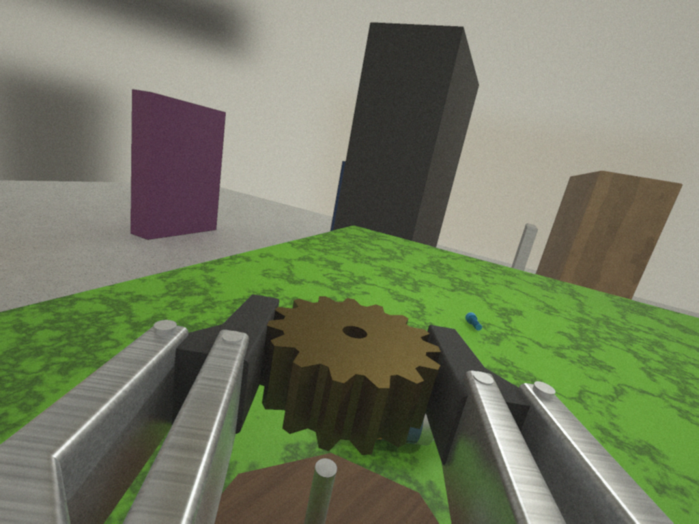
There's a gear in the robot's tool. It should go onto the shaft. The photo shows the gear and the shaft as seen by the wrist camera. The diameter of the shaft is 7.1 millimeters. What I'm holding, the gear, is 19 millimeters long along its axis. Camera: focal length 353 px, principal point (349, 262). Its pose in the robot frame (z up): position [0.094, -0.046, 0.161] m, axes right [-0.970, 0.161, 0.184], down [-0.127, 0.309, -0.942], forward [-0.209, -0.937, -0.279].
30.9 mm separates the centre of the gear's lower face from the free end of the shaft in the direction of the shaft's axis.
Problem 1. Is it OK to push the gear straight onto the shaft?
Yes. It's lined up and straight, so push it straight on.

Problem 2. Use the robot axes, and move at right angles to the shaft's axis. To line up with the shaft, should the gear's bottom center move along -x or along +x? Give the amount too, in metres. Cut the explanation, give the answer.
0.0001 m -x

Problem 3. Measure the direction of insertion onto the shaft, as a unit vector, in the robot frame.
[0.00, 0.00, -1.00]

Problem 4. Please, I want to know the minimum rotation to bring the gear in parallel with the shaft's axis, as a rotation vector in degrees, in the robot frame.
[0, 0, 0]
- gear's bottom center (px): (342, 387)
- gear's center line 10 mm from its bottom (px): (349, 358)
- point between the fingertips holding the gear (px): (349, 339)
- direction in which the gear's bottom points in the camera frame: [-0.19, 0.94, 0.28]
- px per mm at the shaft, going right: 3.1
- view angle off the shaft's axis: 43.5°
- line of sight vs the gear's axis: 54.6°
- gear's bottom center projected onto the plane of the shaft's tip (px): (325, 467)
